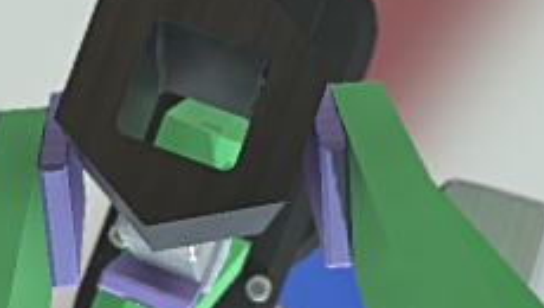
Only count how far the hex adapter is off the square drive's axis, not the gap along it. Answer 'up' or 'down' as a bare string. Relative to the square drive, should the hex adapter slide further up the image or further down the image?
down
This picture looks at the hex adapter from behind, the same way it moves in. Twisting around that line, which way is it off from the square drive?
Counterclockwise.
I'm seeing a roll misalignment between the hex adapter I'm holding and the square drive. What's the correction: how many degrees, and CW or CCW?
2° CW
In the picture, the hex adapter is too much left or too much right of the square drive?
Too much right
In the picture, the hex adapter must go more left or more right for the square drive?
More left
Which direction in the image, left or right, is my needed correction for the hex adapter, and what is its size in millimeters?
Left, 2.1 mm
